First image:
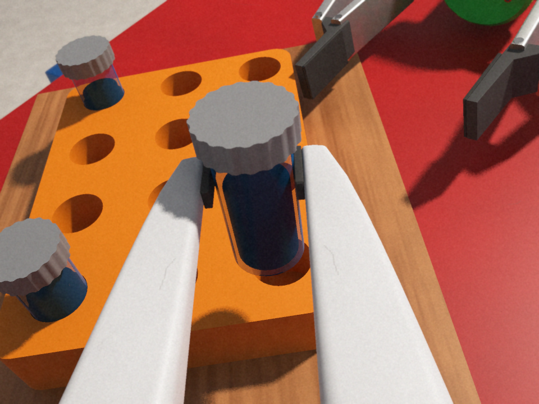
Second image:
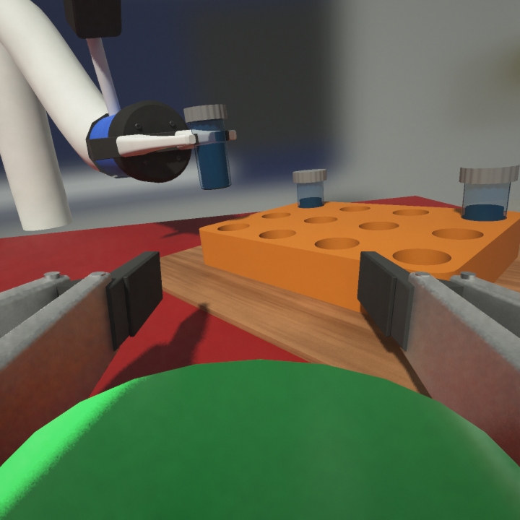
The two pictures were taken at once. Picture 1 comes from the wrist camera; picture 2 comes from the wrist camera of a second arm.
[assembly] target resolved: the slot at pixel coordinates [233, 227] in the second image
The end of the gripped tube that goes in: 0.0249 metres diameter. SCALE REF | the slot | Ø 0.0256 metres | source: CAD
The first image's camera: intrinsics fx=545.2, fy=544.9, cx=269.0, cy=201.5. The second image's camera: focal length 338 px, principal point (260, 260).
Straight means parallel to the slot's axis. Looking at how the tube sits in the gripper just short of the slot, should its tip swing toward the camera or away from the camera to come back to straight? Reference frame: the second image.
Its tip should swing 2.7° toward the camera.
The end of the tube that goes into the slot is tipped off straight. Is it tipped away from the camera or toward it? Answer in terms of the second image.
away
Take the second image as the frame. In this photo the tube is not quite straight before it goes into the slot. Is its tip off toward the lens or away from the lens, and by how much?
Away from the lens, 2.7°
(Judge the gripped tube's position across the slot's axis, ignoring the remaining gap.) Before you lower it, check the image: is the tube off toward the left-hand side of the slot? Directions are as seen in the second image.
Yes
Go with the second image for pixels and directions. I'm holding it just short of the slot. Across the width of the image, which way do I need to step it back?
To the right.
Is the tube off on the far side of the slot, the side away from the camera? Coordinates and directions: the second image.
Yes
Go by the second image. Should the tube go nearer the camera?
Yes
